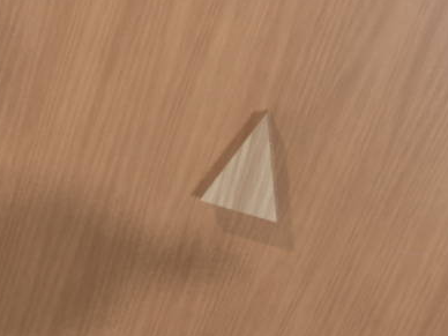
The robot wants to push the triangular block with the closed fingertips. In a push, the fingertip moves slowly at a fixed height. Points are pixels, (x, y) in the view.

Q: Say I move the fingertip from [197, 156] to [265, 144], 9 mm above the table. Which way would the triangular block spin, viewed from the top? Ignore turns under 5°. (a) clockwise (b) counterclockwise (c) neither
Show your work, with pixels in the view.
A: In the view, it goes mostly right.
The center of mass is at [249, 175].
The push's line passes above the center of mass.
Pushing right, above the center of mass, turns it clockwise.
Answer: a
